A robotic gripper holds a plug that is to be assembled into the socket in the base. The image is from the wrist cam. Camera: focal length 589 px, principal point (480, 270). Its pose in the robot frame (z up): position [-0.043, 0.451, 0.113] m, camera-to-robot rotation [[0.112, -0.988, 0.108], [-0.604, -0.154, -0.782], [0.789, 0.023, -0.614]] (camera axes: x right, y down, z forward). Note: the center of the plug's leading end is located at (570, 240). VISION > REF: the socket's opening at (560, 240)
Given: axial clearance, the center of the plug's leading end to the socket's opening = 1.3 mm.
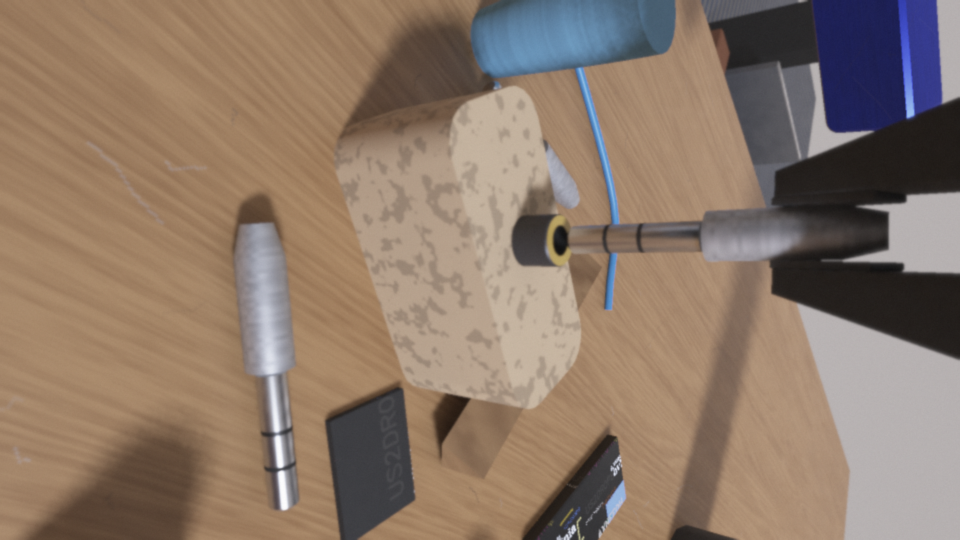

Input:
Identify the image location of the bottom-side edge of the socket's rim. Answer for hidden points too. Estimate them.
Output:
(560, 256)
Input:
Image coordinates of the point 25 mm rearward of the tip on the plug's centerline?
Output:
(682, 236)
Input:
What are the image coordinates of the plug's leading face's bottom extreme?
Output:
(571, 249)
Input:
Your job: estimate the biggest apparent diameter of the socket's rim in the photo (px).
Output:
32 px
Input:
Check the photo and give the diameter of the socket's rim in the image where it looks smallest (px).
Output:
16 px
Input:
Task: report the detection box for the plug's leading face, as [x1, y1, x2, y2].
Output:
[566, 230, 575, 249]
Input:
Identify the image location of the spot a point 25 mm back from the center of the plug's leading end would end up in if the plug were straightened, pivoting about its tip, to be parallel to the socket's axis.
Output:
(680, 239)
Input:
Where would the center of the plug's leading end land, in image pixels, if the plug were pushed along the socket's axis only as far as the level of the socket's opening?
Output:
(565, 240)
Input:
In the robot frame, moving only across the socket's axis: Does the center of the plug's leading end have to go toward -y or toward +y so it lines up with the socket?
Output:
+y
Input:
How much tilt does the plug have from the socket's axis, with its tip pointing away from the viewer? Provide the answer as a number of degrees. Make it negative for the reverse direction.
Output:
-3
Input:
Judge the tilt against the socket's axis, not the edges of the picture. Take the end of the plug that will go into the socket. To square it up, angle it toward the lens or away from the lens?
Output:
Away from the lens
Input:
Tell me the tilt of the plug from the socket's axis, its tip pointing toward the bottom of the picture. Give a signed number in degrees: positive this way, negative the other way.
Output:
1
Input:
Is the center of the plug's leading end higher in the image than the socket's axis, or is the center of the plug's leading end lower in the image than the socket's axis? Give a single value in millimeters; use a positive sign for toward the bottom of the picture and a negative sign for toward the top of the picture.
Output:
-0.1
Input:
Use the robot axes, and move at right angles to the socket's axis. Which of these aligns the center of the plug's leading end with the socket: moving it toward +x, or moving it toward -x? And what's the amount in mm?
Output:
-x, 0.6 mm
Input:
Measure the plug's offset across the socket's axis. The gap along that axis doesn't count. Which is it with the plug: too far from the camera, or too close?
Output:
Too far from the camera, 2.5 mm.
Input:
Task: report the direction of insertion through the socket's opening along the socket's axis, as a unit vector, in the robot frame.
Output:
[0.00, 0.00, -1.00]
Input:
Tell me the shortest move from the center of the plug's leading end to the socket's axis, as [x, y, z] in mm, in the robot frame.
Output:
[-0.6, 2.4, 0.0]
